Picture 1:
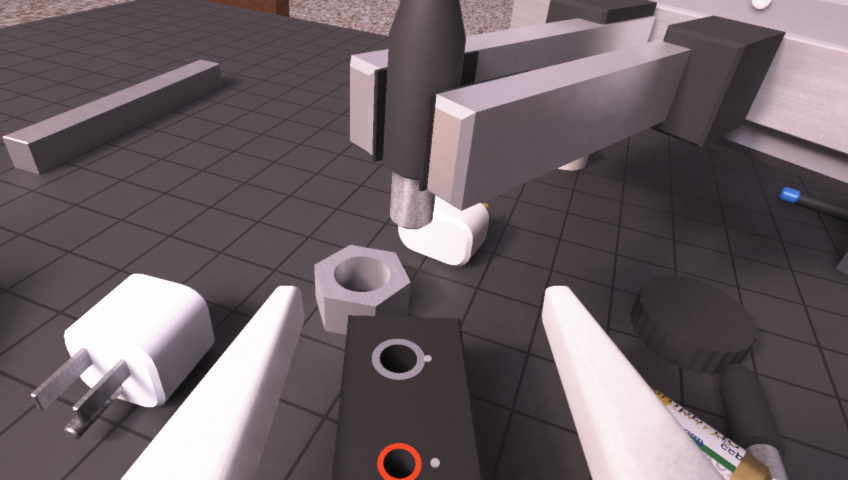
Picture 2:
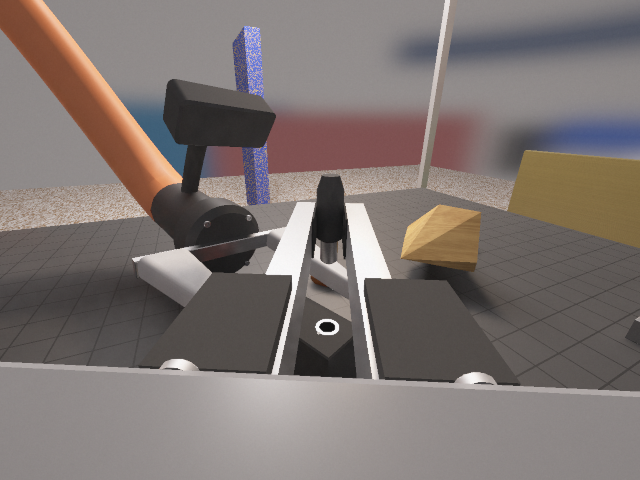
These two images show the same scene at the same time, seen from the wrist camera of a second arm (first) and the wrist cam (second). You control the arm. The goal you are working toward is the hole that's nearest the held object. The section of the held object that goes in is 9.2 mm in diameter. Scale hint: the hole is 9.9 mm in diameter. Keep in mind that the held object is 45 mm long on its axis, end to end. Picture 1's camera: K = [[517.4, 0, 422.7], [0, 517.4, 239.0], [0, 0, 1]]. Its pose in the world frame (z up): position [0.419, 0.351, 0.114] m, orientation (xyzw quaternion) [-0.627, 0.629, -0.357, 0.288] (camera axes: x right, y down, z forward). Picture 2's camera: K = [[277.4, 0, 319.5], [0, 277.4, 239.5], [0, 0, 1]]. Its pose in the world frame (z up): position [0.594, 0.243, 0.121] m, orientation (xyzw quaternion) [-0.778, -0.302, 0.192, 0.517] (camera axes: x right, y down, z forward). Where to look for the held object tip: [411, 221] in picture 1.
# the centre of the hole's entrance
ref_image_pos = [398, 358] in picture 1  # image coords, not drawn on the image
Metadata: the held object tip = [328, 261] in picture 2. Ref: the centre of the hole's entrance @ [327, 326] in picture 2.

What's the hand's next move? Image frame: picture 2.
It's lined up and straight, so guide it straight in.
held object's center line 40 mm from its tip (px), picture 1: [428, 23]
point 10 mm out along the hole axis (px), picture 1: [400, 331]
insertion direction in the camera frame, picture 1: [-0.08, 0.81, 0.58]
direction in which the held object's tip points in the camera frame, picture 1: [-0.09, 0.81, 0.58]
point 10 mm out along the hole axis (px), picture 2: [327, 313]
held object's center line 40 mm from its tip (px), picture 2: [330, 186]
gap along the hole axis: 43.5 mm
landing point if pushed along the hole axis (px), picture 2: [326, 326]
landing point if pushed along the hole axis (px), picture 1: [399, 359]
